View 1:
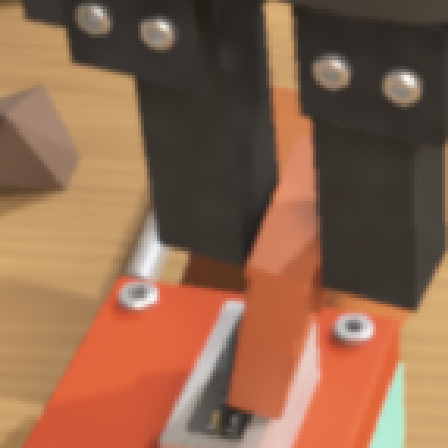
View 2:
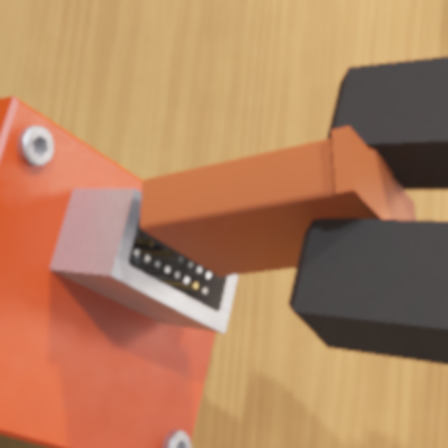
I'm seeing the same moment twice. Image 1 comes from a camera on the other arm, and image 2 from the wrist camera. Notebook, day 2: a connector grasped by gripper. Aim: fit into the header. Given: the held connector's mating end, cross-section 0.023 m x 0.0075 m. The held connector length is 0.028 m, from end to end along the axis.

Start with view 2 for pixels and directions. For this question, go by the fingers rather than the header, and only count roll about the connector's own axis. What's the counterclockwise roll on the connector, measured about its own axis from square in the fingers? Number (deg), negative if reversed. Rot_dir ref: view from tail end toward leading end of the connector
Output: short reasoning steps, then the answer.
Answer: Across its leading end, its midline runs from (182, 255) to (183, 207)
Square in the fingers, that would run from (180, 254) to (185, 208)
So it's rolled about 8° counterclockwise
So: +8
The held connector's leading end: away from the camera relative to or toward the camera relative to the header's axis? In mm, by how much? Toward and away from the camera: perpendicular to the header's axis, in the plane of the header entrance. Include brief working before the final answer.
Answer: View 2: leading end at (182, 231), header at (182, 265)
View 1: leading end at (275, 349), header at (240, 375)
Let g be the gap along the axis, d the offset away from view 2's camera, and s the offset downward in view 2
s ≈ -5.0 mm
In view 2 it looks -0.3 mm out along the axis: 0.79 g + 0.61 d + 0.02 s = -0.3
In view 1 it looks 2.9 mm out along the axis: 0.73 g - 0.68 d + 0.05 s = 2.9
Solving: g = 1.8 mm, d = -2.7 mm
So: Toward, 2.7 mm
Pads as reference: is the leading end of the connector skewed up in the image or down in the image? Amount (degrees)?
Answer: Down, 11°
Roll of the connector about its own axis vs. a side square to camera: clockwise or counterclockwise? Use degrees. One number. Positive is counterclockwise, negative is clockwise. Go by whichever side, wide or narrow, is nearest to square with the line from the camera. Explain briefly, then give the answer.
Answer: Across its leading end, its midline runs from (182, 255) to (183, 207)
Square to the camera, that would run from (187, 256) to (177, 205)
So it's rolled about 24° clockwise
So: -24
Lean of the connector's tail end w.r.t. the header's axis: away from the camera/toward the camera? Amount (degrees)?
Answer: Away, 9°
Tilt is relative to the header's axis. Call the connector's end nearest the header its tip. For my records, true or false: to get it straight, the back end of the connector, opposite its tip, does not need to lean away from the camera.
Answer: True
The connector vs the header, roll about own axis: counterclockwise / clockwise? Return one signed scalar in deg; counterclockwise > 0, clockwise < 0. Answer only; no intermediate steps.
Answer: +2
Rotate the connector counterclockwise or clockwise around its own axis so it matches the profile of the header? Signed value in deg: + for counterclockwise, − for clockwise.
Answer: -2
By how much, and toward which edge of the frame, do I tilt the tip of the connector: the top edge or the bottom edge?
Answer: 11° toward the top edge
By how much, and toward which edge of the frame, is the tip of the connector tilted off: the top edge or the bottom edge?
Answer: 11° toward the bottom edge
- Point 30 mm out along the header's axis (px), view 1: (222, 200)
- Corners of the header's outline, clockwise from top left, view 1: (238, 313), (293, 322), (241, 441), (183, 431)
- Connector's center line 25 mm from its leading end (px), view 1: (300, 224)
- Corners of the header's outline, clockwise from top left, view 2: (141, 210), (230, 265), (219, 314), (126, 264)
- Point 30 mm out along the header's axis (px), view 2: (384, 281)
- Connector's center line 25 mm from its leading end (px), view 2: (358, 201)
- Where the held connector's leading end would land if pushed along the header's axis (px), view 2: (172, 230)
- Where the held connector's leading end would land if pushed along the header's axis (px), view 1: (276, 359)
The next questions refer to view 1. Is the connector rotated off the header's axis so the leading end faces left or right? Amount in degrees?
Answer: Left, 10°
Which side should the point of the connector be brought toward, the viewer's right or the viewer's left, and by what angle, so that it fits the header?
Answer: The viewer's right, 10°
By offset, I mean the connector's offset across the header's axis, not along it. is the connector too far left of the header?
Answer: no
